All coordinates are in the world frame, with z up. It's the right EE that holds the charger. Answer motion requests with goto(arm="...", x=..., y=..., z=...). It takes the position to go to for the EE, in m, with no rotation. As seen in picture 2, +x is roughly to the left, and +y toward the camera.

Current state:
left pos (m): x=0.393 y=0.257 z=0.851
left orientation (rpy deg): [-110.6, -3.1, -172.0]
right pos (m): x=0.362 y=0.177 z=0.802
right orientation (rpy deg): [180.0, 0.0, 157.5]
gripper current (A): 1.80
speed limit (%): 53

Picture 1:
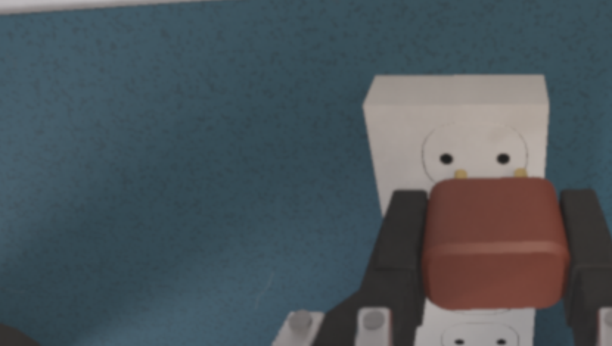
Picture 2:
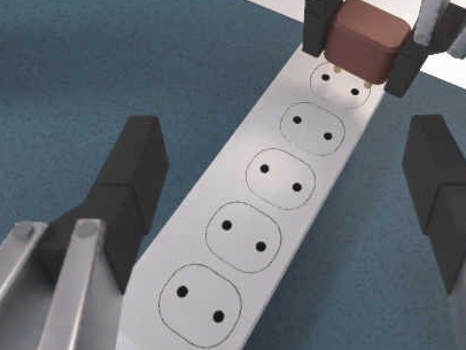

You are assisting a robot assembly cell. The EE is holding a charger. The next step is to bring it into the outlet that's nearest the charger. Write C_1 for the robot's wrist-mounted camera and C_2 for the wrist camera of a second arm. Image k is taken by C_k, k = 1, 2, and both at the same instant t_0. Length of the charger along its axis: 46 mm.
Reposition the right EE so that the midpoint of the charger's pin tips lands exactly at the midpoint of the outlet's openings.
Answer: goto(arm="right", x=0.367, y=0.176, z=0.793)

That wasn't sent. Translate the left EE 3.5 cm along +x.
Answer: goto(arm="left", x=0.428, y=0.257, z=0.851)
